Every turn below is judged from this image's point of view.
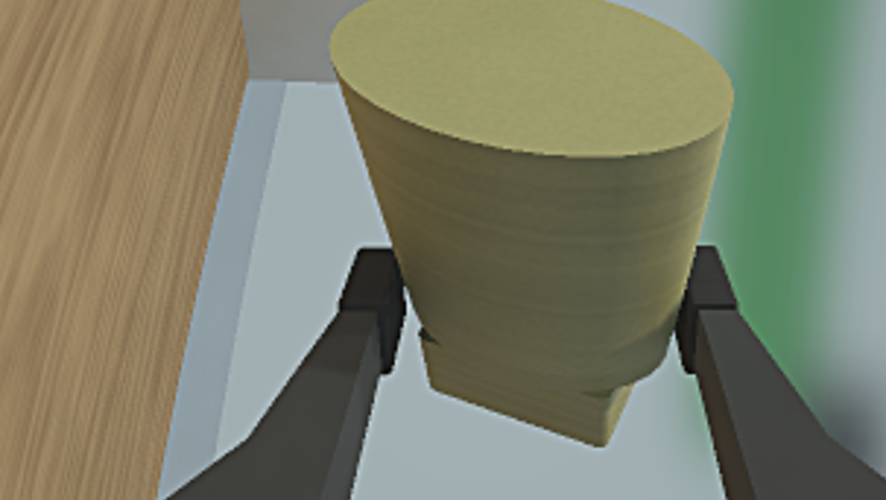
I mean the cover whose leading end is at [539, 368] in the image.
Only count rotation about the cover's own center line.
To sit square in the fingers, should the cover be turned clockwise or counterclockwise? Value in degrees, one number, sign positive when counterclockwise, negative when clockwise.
+23
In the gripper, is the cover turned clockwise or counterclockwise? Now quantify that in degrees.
Clockwise, 23°
